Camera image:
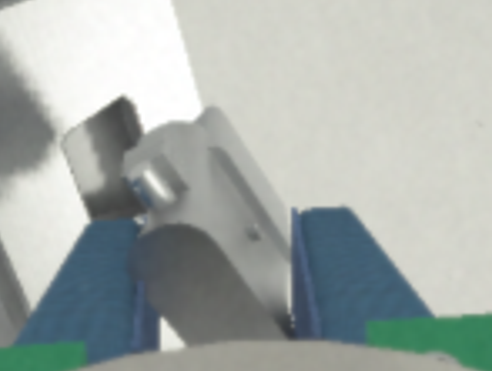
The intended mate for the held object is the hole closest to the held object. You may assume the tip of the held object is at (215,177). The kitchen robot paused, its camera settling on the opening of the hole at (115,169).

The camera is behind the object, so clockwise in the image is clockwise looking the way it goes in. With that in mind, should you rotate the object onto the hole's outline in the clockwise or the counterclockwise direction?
Rotate it in the clockwise direction.
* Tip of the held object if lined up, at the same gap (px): (191,208)

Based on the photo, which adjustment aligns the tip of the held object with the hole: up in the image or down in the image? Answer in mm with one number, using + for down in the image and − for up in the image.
5.5

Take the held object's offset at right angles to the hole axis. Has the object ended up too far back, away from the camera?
Yes
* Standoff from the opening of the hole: 24.2 mm
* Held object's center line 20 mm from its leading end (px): (220,257)

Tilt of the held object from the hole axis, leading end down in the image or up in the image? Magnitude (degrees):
27° up

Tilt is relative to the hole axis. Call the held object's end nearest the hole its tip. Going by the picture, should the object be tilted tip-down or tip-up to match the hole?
tip-down
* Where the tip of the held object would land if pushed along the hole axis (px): (136,142)

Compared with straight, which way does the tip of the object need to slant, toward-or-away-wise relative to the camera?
Toward the camera
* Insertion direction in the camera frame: [-0.59, -0.31, 0.75]
